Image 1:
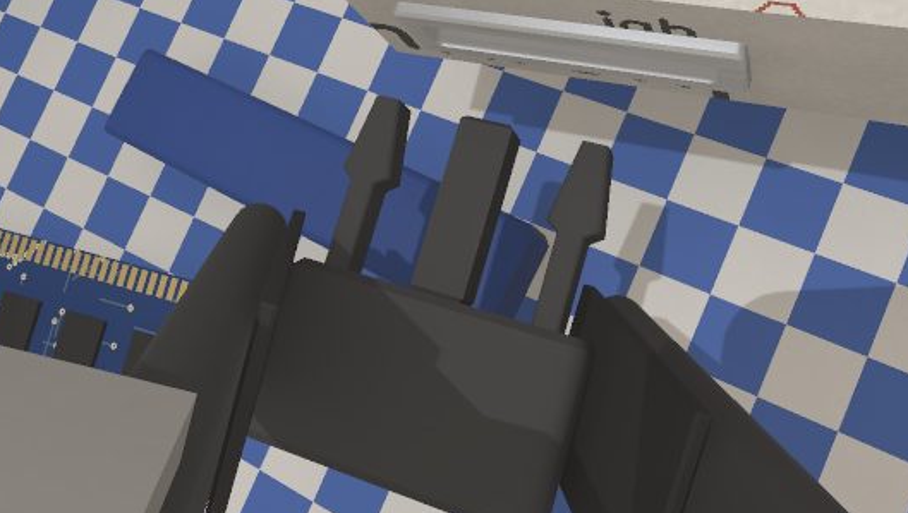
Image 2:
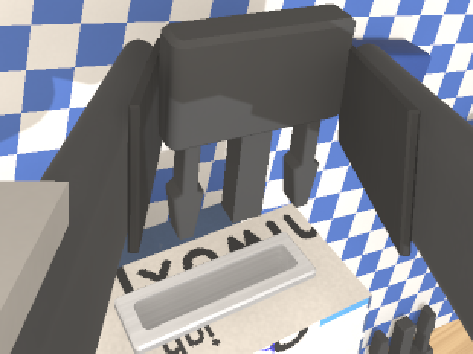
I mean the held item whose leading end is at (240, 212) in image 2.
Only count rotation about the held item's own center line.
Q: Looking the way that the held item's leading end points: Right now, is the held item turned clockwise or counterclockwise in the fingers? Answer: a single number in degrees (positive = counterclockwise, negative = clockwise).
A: 23.9

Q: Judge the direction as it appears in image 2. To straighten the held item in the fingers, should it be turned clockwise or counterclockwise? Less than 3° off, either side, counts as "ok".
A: Clockwise

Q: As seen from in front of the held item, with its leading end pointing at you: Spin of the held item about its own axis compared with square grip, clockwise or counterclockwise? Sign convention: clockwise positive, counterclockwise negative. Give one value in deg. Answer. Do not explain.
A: 23.9

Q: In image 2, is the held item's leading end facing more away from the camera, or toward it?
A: Away

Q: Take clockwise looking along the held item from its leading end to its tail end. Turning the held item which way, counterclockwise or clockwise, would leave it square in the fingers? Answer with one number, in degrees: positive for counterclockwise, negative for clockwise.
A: 23.9
